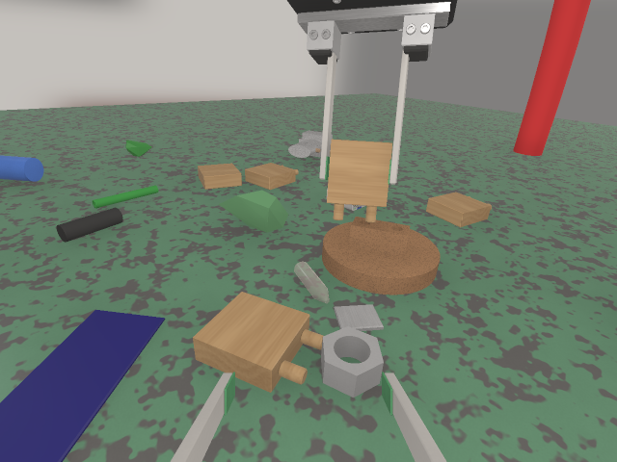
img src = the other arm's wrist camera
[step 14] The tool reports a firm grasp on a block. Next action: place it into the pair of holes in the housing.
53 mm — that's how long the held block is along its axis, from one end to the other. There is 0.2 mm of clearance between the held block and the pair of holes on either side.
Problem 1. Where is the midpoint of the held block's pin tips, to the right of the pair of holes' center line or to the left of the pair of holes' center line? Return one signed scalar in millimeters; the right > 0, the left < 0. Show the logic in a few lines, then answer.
Bottom at (354, 221), pair of holes at (380, 225)
Gap along the axis ≈ 1.1 mm
Pushed straight in, it lands at (354, 222)
Its miss has a component of 26.9 px to the left
Scale that way ≈ 1.49 px/mm
Offset = 26.9 / 1.49 = 18.1 mm
Answer: -18.1
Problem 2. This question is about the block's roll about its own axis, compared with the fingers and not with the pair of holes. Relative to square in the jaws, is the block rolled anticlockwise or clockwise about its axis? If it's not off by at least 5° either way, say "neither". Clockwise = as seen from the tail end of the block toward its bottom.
Anticlockwise
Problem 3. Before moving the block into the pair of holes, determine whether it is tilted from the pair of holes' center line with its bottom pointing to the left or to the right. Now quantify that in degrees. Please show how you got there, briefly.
Bottom at (354, 221)
50 mm back along its center line: (360, 146)
If it were straight, that would be at (362, 148)
The difference has a component of 3.4 px to the left
At about 1.57 px/mm, that's 3.4 / 1.57 = 2.2 mm
Its tail end leans asin(2.2 / 50) = 3° that way, so its bottom points to the right
Answer: Right, 3°
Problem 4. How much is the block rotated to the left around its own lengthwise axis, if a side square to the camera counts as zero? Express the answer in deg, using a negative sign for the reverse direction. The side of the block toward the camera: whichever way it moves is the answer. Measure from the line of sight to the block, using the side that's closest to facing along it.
-4
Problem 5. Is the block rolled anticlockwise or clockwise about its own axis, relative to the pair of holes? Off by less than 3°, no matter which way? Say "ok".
Anticlockwise
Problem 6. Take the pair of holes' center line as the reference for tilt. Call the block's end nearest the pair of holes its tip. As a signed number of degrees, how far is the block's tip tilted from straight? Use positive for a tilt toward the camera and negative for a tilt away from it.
+18°
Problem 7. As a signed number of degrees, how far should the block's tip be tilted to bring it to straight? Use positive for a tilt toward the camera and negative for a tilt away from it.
-18°
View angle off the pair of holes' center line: 65°
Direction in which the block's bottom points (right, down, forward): [-0.06, 0.99, 0.15]
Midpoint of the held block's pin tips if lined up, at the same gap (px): (381, 224)
